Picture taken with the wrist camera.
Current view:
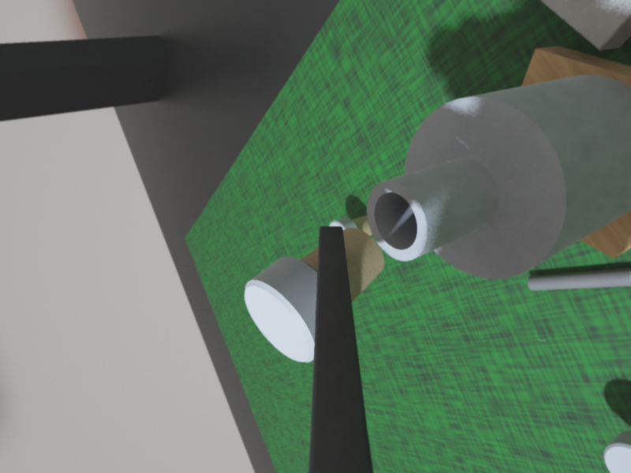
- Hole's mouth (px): (394, 221)
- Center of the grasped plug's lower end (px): (361, 251)
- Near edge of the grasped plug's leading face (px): (378, 245)
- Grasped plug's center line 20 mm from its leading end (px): (311, 293)
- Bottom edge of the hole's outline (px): (405, 249)
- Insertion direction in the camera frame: [0.81, -0.29, 0.51]

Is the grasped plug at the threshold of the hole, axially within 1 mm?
No
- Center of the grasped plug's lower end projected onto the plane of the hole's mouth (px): (399, 236)

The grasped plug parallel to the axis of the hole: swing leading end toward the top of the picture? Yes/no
No

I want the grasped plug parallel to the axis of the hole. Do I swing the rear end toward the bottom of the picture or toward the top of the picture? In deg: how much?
15° up

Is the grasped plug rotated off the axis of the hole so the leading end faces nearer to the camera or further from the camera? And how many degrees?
2° further
